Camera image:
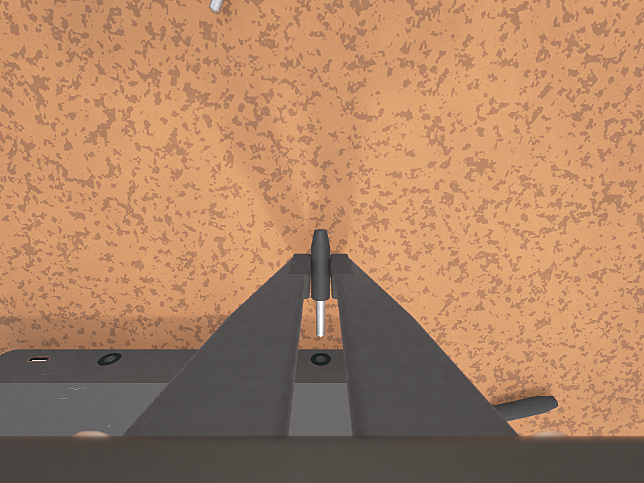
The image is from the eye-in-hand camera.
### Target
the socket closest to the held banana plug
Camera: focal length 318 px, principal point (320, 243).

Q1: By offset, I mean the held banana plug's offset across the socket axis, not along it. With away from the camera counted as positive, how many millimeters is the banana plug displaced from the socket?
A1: -2.5 mm
